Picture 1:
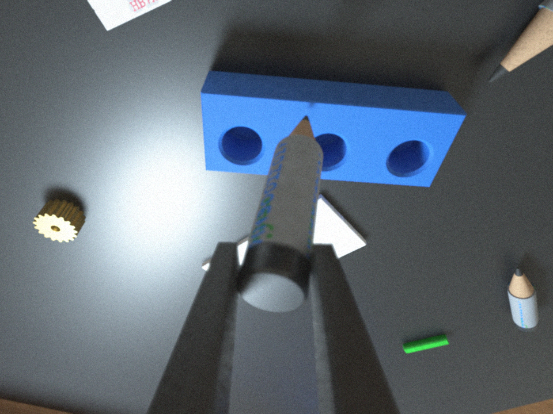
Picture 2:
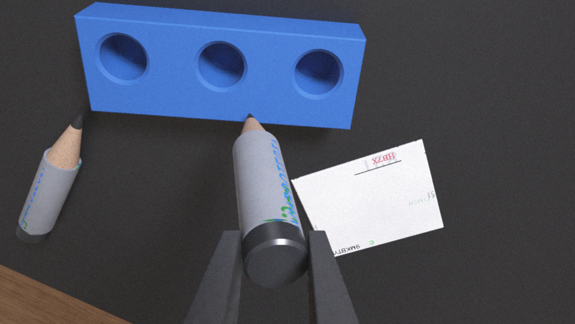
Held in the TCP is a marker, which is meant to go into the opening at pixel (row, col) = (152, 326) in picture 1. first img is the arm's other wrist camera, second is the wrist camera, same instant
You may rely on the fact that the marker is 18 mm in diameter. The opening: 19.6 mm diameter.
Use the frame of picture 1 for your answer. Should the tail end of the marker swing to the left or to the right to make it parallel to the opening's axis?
Right
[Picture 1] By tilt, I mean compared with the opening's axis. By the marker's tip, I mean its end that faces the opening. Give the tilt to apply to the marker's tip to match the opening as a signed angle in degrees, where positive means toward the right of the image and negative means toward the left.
-8.7°
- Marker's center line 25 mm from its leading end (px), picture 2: (254, 143)
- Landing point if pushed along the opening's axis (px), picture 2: (250, 111)
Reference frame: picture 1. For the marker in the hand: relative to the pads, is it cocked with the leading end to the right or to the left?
Right
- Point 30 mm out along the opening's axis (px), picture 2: (209, 97)
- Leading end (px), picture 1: (306, 117)
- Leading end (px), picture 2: (249, 115)
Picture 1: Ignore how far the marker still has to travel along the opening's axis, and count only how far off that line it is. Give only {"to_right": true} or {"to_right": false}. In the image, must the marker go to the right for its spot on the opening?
{"to_right": true}
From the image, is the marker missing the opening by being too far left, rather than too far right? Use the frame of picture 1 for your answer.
Yes
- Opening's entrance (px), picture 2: (220, 67)
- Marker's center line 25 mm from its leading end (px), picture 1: (300, 148)
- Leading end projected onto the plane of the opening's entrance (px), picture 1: (305, 113)
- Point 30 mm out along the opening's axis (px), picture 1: (334, 192)
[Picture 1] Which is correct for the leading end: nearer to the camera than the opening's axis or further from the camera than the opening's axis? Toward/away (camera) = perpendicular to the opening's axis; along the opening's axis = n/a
Nearer
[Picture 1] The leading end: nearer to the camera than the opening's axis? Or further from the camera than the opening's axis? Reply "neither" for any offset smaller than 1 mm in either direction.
Nearer
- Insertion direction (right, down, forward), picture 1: [0.01, -0.68, 0.73]
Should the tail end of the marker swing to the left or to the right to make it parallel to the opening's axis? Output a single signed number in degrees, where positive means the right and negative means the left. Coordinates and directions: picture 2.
-8.5
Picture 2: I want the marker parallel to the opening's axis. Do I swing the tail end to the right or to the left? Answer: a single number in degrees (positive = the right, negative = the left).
-8.5
